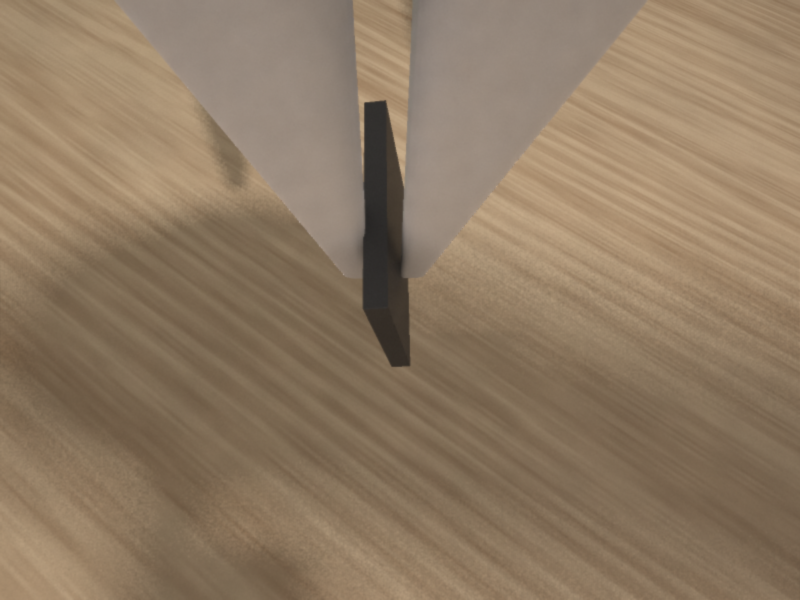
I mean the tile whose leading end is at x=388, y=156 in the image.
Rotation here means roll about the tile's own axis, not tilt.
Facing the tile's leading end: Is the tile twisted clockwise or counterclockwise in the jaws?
clockwise

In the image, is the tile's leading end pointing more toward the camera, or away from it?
away

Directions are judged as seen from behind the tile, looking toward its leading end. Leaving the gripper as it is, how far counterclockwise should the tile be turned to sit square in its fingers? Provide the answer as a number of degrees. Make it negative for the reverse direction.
-8

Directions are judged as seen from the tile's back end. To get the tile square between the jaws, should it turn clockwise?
yes
